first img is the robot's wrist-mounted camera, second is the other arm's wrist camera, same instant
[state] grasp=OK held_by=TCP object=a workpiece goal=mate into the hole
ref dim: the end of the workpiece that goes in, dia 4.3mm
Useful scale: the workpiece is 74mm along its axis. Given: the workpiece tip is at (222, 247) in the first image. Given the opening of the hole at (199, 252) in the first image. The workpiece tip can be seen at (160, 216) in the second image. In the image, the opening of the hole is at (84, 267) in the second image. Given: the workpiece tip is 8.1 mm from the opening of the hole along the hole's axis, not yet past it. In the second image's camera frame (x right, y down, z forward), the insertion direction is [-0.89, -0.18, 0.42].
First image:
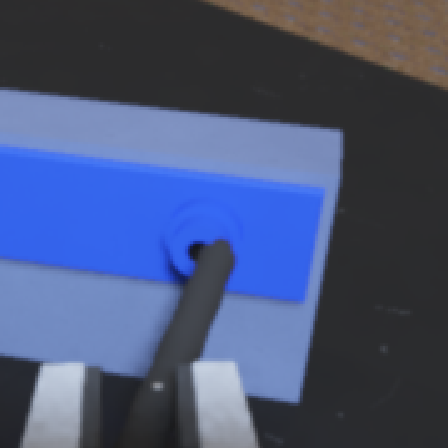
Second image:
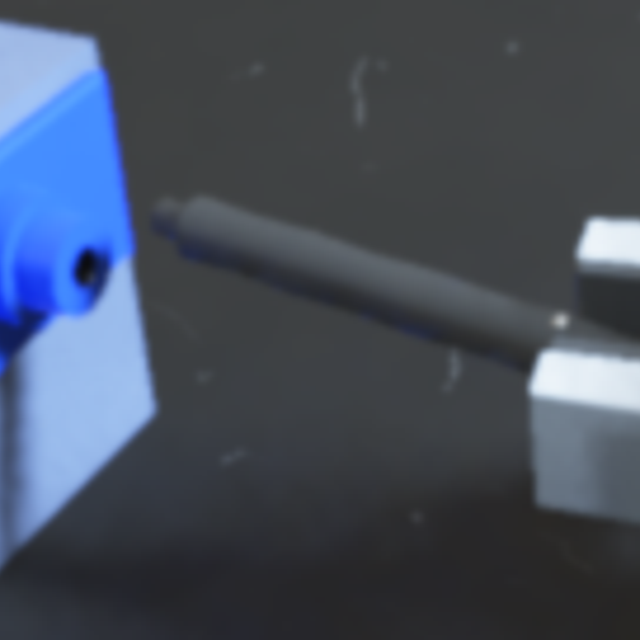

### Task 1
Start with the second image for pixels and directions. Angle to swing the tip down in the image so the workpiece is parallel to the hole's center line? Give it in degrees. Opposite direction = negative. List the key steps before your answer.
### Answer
Tip at (160, 216)
30 mm back along its center line: (383, 290)
If it were straight, that would be at (392, 265)
The difference has a component of 26.6 px down in the image
At about 9.21 px/mm, that's 26.6 / 9.21 = 2.9 mm
Its tail end leans asin(2.9 / 30) = 6° that way, so its tip points up in the image
Answer: 6
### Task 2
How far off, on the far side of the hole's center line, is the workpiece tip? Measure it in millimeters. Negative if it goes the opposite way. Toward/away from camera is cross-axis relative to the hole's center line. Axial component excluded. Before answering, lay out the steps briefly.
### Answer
The second image: tip at (160, 216), hole at (84, 267)
The first image: tip at (222, 247), hole at (199, 252)
Let g be the gap along the axis, d the offset away from the second image's camera, and s the offset downward in the second image
s ≈ -7.6 mm
In the second image it looks 7.1 mm out along the axis: 0.84 g + 0.55 d + 0.01 s = 7.1
In the first image it looks 4.0 mm across the axis (right is positive): 0.89 d - 0.45 s = 4.0
Solving: g = 8.1 mm, d = 0.7 mm
Answer: 0.7
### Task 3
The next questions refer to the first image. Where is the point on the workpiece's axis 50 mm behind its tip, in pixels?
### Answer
(160, 399)
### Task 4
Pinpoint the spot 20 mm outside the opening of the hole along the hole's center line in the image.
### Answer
(185, 297)
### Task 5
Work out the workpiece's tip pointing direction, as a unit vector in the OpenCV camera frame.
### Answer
[0.27, -0.53, 0.80]
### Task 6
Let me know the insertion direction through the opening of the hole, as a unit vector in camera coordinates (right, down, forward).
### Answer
[0.20, -0.49, 0.85]
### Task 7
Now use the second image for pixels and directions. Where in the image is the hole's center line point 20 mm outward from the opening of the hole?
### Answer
(232, 300)
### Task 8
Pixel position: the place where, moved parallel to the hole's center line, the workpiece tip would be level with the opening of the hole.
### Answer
(101, 203)
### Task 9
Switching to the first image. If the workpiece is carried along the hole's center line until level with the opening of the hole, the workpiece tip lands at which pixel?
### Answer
(226, 230)
